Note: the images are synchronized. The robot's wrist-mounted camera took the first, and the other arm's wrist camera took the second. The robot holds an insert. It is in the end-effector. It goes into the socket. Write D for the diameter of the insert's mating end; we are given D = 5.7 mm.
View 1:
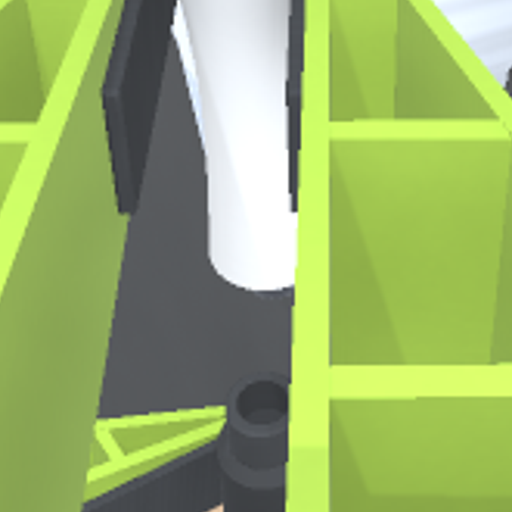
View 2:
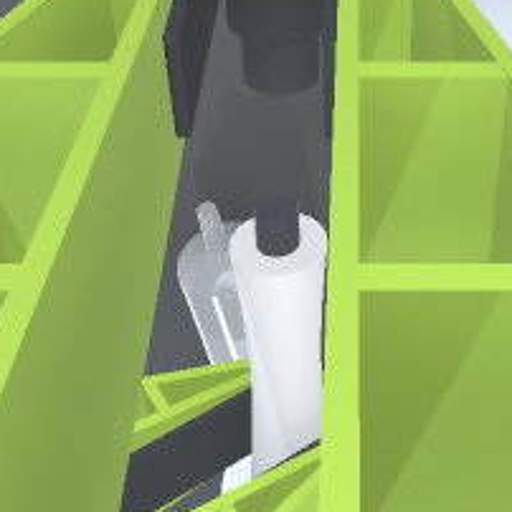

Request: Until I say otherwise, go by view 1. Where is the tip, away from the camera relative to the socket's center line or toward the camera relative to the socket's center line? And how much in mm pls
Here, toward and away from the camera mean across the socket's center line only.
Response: 0 mm
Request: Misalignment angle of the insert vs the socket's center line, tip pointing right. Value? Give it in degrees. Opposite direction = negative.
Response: 2
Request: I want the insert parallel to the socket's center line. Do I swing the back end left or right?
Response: Right
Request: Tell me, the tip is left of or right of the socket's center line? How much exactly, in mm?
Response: Right, 2 mm
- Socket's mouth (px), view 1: (263, 401)
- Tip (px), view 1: (274, 279)
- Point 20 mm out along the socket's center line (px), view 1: (253, 279)
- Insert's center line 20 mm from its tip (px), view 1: (256, 134)
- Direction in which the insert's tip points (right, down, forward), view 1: [0.06, 0.84, 0.54]
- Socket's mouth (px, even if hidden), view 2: (281, 76)
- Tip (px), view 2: (276, 207)
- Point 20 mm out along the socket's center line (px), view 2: (286, 216)
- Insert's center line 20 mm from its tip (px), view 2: (283, 333)
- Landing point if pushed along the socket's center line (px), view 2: (270, 68)
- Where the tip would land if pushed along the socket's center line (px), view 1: (283, 401)
